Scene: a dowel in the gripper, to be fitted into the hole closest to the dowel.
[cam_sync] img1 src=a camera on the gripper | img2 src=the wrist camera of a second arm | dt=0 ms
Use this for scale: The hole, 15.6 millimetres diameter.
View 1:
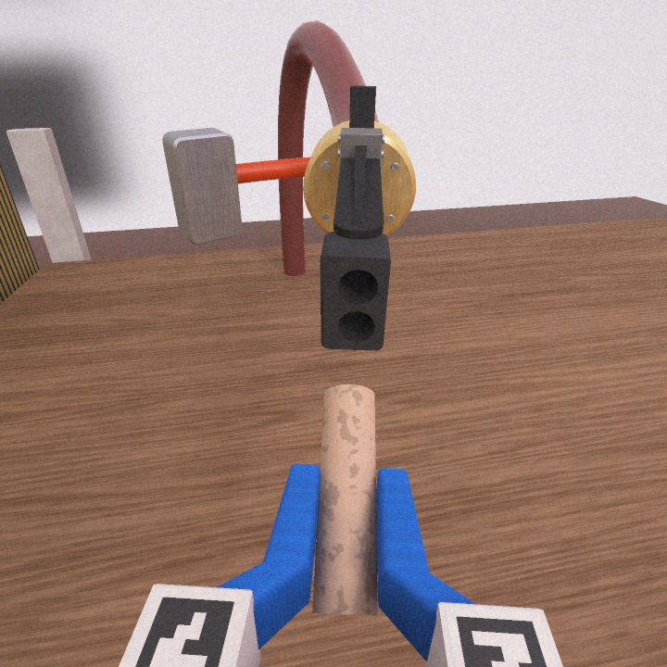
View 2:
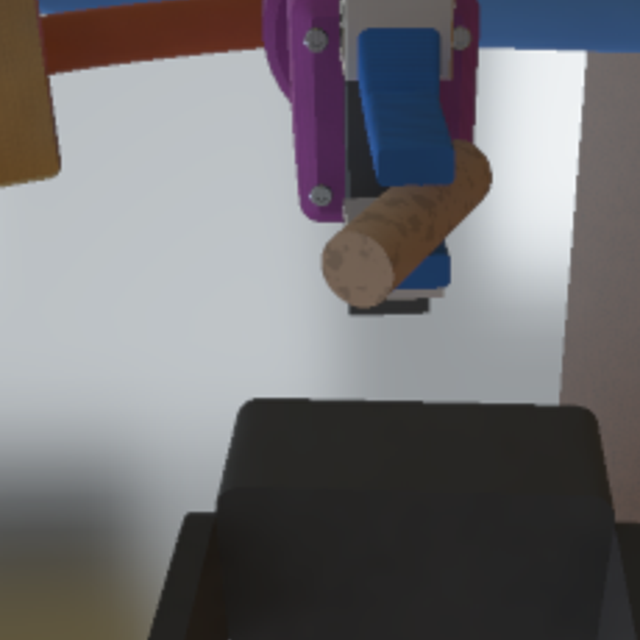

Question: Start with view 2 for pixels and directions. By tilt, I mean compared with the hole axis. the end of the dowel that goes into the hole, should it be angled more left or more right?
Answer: right
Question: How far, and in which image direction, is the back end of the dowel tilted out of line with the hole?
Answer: 21.7° to the right
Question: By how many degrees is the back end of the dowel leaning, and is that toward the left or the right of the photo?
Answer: 21.7°, toward the right.
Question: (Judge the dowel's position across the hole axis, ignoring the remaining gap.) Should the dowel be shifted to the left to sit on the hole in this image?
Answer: No
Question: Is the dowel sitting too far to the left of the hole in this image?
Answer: Yes
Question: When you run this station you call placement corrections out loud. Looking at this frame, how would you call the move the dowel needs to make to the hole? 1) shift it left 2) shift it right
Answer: 2
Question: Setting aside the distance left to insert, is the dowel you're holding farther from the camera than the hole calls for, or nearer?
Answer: Nearer
